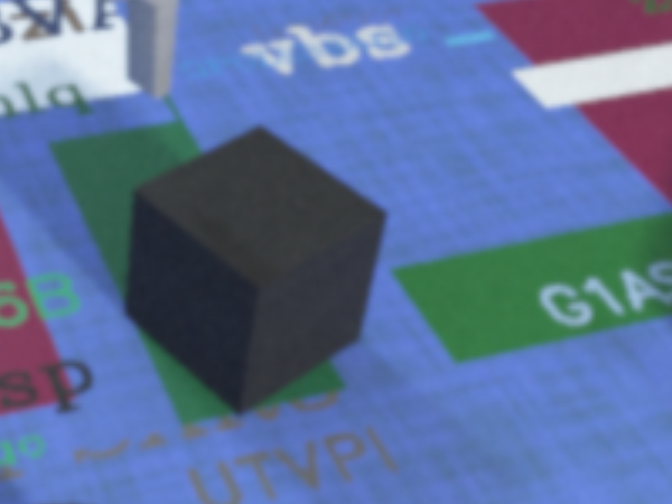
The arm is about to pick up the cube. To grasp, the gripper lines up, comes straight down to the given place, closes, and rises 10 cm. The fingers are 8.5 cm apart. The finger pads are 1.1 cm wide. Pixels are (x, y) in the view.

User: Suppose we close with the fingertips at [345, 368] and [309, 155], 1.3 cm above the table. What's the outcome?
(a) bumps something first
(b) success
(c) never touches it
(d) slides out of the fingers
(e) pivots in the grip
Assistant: d
